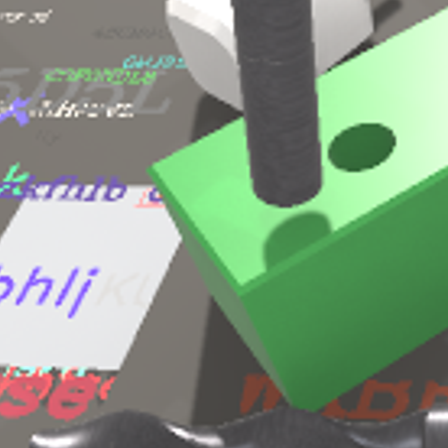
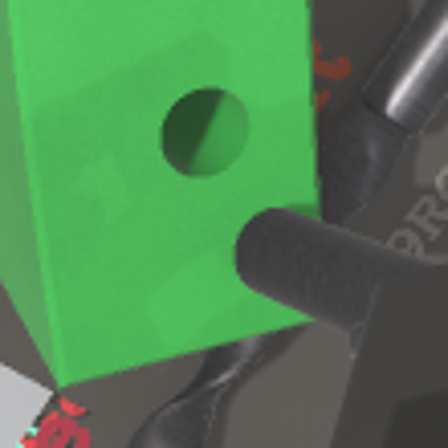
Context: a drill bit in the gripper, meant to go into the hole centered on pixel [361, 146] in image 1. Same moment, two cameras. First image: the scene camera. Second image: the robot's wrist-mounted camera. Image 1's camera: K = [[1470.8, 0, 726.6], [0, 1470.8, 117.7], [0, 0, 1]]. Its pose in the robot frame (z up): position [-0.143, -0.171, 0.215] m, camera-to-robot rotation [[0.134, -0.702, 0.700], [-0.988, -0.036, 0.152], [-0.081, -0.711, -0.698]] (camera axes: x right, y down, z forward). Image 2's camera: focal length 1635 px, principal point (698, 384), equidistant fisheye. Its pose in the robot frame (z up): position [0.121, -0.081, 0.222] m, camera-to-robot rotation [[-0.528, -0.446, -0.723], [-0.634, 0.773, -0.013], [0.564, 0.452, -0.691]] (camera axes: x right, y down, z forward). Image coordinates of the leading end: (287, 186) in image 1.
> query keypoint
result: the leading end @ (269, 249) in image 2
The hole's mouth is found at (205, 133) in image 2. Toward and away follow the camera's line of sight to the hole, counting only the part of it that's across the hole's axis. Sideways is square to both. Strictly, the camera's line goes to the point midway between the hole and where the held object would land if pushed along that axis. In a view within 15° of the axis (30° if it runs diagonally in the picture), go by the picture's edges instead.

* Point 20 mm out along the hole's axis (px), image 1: (331, 62)
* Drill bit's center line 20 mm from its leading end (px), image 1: (280, 99)
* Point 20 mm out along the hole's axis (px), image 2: (260, 189)
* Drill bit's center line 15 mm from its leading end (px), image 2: (325, 272)
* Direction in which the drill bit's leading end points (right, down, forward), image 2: [-0.66, -0.25, 0.70]
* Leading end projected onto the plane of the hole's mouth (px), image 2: (254, 233)
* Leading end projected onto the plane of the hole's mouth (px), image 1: (297, 209)

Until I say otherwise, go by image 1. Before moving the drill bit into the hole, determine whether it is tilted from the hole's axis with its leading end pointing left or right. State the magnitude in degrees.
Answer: 12.0° left

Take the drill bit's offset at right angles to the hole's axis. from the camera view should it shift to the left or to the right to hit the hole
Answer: to the right

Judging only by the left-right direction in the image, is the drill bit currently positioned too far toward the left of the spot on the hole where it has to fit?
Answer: Yes

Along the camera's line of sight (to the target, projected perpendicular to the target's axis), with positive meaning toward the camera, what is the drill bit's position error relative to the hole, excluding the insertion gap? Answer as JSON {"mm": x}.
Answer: {"mm": 9}

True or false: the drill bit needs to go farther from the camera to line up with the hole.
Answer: True
